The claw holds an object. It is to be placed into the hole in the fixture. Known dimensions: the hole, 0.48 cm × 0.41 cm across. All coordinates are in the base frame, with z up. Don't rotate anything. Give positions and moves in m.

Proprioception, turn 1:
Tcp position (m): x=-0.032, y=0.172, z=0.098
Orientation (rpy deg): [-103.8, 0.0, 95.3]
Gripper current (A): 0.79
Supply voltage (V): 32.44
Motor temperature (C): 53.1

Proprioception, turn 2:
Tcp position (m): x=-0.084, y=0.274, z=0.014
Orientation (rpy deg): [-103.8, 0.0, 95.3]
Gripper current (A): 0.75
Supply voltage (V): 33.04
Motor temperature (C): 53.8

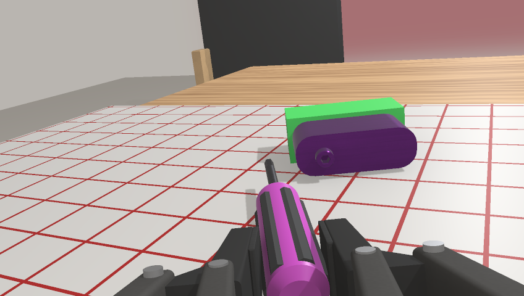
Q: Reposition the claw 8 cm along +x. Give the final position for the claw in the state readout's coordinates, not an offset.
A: x=-0.004, y=0.274, z=0.014
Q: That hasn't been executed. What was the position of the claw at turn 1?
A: x=-0.032, y=0.172, z=0.098
